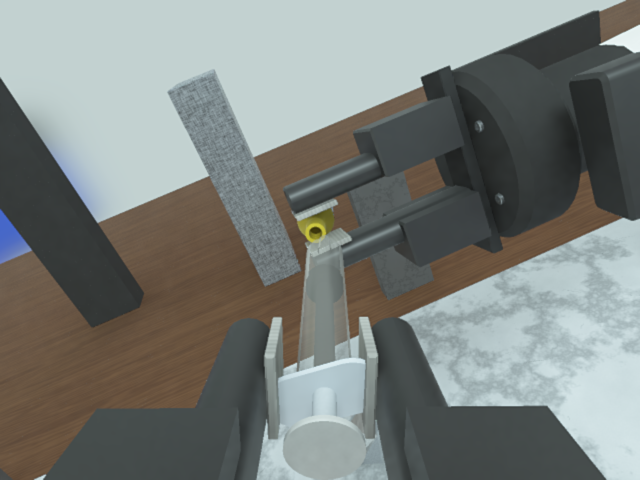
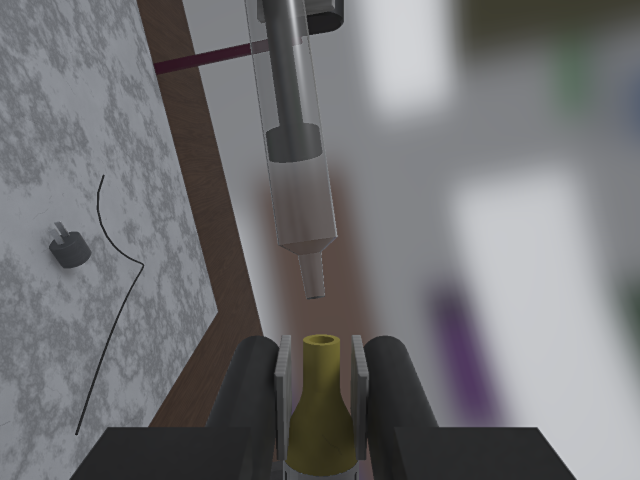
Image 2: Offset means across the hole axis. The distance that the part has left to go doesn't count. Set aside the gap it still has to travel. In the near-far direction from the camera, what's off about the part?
It's too near the camera.

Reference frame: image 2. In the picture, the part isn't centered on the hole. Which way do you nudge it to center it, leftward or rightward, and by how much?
Rightward, 1 mm

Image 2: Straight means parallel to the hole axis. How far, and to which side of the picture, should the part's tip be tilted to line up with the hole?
8° to the left

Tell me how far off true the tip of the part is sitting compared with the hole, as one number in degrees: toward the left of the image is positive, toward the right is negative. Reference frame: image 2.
-8°

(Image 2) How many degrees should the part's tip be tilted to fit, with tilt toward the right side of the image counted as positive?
-8°

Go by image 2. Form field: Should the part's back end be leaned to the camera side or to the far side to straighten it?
The back end should be leaned 4° to the camera side.

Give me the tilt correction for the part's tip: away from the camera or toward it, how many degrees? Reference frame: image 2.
Away from the camera, 4°
